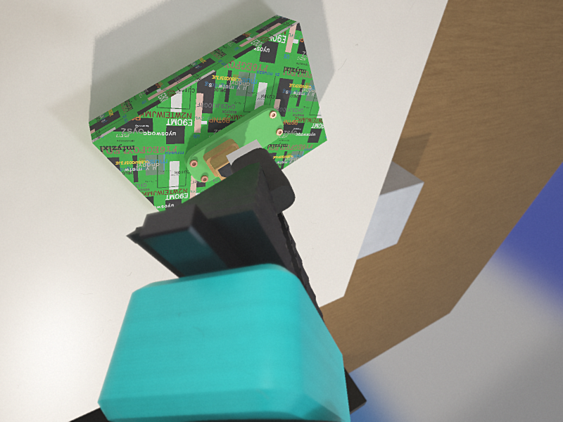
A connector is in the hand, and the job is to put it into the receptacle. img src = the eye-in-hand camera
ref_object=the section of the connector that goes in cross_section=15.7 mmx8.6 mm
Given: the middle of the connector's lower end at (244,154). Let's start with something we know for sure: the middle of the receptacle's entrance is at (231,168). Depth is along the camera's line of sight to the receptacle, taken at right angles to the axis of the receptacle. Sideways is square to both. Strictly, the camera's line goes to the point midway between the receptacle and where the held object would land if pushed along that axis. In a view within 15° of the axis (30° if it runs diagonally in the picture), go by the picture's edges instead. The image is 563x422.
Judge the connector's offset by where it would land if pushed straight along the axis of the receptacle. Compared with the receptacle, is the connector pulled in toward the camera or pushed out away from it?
Pulled in

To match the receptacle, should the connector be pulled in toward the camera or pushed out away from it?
Pushed out

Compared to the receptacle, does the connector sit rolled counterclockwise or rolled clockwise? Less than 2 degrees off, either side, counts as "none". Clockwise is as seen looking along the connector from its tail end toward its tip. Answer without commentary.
none

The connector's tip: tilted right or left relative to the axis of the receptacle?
Right

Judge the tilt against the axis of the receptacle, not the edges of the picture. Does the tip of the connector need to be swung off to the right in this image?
No.

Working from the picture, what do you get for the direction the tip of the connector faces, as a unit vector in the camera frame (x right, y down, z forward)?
[-0.39, -0.63, 0.67]

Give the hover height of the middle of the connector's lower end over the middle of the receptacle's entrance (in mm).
39.9

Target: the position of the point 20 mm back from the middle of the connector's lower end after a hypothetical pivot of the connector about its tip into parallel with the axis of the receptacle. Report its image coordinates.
(263,175)

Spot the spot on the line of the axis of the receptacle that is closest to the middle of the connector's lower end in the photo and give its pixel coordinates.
(259,204)

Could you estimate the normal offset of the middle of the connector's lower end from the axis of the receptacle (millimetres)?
33.3
